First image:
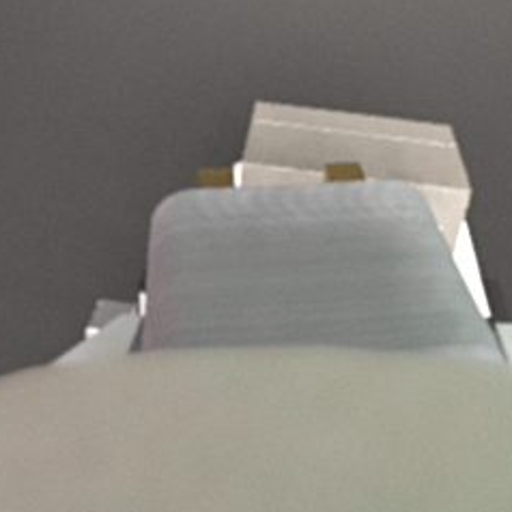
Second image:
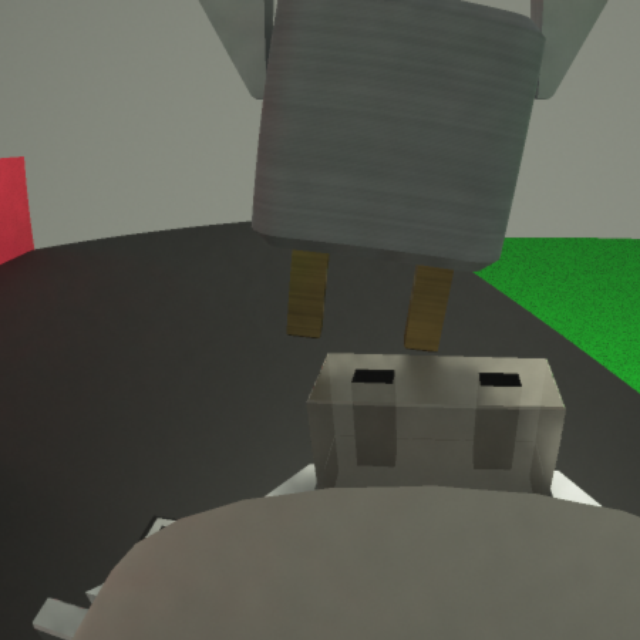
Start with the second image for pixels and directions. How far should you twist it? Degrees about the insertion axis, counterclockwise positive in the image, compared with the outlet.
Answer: -6
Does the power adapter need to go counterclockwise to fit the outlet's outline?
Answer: No
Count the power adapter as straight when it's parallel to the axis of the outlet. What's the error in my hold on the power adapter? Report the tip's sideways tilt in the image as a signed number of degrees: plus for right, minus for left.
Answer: -9°
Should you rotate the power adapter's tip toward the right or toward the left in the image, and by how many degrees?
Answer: Toward the right, 9°
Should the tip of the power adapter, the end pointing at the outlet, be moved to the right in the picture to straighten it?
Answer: Yes
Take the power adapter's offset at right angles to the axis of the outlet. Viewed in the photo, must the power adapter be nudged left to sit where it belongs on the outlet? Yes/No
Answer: No
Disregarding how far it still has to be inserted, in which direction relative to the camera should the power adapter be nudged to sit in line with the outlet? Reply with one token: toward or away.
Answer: toward
